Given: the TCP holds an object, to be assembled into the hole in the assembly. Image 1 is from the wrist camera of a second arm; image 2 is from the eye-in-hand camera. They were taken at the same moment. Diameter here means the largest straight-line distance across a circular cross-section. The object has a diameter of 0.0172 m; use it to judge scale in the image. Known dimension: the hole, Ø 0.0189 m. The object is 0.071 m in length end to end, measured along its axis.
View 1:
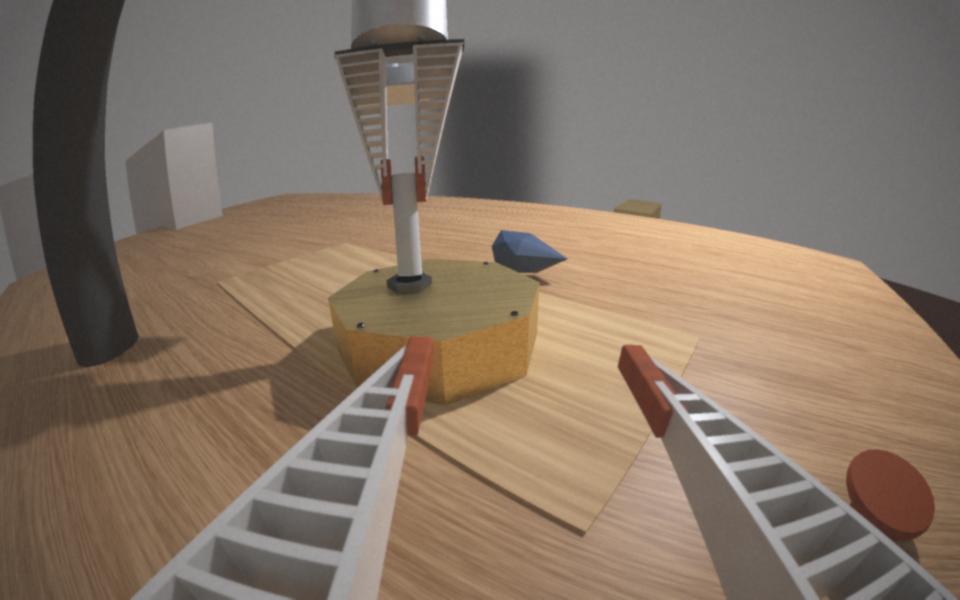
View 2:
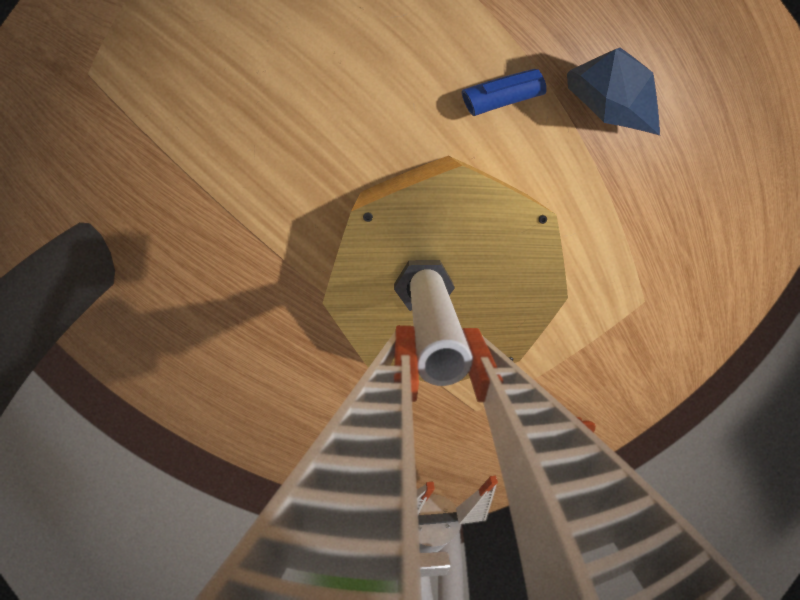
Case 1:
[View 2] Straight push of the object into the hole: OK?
No. Tilt the object's back end 11° to the far side, pivoting on its tip. Shift the object 1.5 mm left and 3.0 mm to the far side. Then push it straight in.
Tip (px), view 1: [410, 274]
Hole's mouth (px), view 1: [408, 278]
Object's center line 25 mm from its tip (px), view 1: [407, 239]
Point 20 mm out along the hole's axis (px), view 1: [406, 251]
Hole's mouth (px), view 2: [424, 288]
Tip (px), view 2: [427, 285]
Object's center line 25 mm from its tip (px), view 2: [431, 304]
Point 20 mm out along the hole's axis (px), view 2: [427, 311]
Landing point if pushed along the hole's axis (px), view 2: [426, 283]
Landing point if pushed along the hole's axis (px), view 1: [410, 276]
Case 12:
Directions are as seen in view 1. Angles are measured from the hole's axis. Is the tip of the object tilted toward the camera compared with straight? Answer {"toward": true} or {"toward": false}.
{"toward": true}
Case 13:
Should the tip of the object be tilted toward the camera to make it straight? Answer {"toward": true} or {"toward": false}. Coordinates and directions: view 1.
{"toward": false}
